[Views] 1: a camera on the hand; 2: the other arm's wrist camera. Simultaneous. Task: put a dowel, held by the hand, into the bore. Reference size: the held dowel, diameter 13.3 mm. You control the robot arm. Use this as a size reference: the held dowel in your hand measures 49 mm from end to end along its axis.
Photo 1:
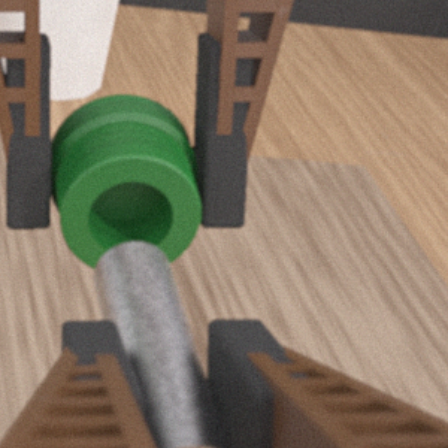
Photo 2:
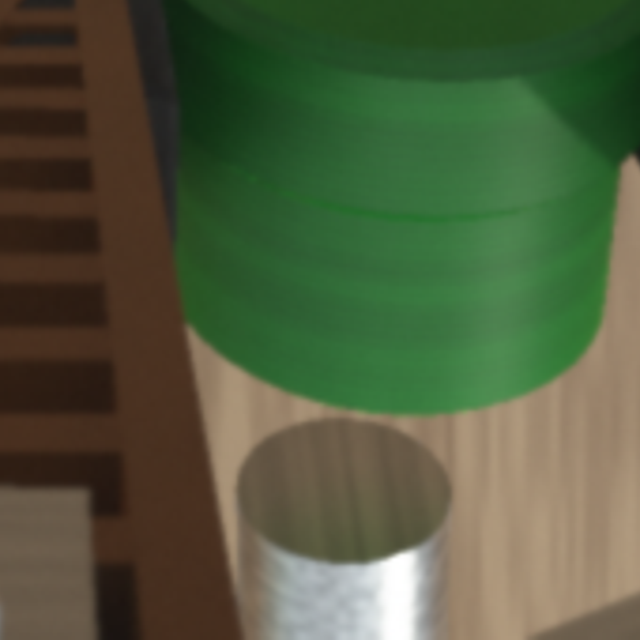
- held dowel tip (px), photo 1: [132, 274]
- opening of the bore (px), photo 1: [130, 218]
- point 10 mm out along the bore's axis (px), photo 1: [136, 248]
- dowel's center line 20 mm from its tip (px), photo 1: [151, 347]
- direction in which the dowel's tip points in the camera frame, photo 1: [-0.08, -0.52, 0.85]
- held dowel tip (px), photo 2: [343, 489]
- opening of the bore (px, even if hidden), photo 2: [383, 278]
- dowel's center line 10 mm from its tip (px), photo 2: [342, 613]
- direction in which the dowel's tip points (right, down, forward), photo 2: [-0.04, -0.91, -0.41]
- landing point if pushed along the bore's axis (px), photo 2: [360, 267]
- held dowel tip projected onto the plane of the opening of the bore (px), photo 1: [123, 223]

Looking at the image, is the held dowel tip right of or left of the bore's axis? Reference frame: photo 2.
left

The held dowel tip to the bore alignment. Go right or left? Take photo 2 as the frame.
right

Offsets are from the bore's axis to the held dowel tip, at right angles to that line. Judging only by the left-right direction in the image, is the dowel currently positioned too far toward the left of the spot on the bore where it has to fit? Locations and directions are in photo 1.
Yes

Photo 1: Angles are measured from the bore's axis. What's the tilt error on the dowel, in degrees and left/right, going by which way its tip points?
3° left

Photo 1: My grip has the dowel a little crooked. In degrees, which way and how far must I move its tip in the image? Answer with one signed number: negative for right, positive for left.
-3°
